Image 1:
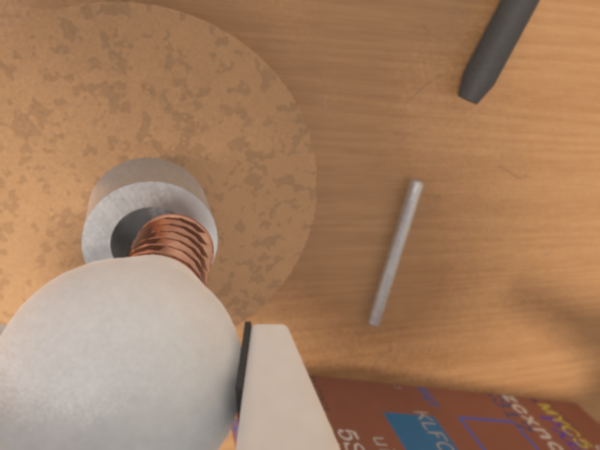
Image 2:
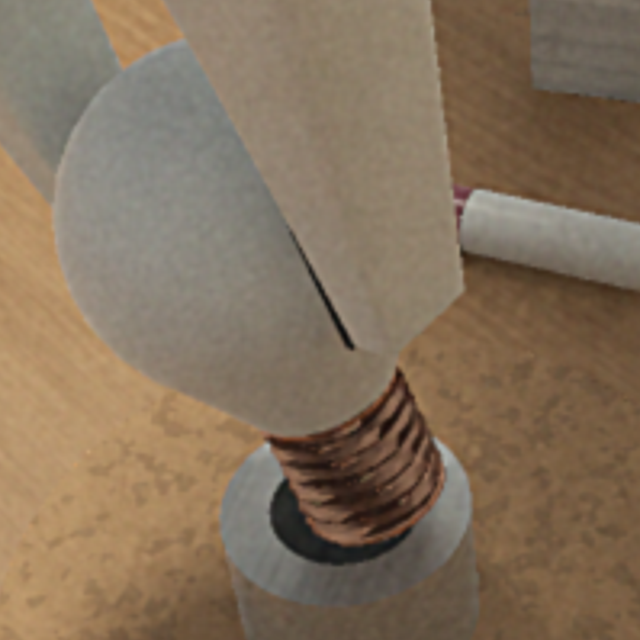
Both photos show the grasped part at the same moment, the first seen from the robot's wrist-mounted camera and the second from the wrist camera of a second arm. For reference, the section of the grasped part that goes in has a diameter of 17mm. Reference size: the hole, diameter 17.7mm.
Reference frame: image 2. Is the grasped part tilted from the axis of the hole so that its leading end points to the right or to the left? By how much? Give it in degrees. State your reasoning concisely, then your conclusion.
Leading end at [378, 495]
50 mm back along its center line: [191, 121]
If it were straight, that would be at [329, 132]
The difference has a component of 137.1 px to the left
At about 10.79 px/mm, that's 137.1 / 10.79 = 12.7 mm
Its tail end leans asin(12.7 / 50) = 15° that way, so its leading end points to the right
Answer: right, 15°
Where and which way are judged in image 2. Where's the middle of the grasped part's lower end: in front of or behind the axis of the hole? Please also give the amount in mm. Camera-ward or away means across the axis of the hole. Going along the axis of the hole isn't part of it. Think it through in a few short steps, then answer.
Image 2: leading end at [378, 495], hole at [345, 506]
Image 1: leading end at [176, 245], hole at [152, 243]
Let g be the gap along the axis, d the offset away from image 2's camera, and s the offset to the right in image 2
s ≈ 4.0 mm
In image 2 it looks 0.6 mm out along the axis: 0.67 g + 0.75 d - 0.01 s = 0.6
In image 1 it looks 0.9 mm out along the axis: 0.41 g - 0.54 d - 0.73 s = 0.9
Solving: g = 4.8 mm, d = -3.4 mm
Answer: in front, 3.4 mm
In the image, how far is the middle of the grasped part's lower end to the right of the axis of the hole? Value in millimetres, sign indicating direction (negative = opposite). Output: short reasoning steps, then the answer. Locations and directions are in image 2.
Leading end at [378, 495], hole at [345, 506]
Gap along the axis ≈ 4.7 mm
Pushed straight in, it lands at [382, 522]
Its miss has a component of 34.6 px to the right
Scale that way ≈ 8.69 px/mm
Offset = 34.6 / 8.69 = 4.0 mm
Answer: 4.0
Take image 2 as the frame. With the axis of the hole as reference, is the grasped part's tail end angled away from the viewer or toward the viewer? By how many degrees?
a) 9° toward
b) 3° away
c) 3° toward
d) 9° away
d
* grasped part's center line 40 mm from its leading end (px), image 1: [121, 384]
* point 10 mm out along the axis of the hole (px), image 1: [153, 263]
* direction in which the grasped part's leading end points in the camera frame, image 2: [0.34, 0.73, 0.60]
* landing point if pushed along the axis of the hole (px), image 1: [175, 237]
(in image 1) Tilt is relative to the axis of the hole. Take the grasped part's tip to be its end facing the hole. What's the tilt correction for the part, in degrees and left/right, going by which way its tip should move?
16° left
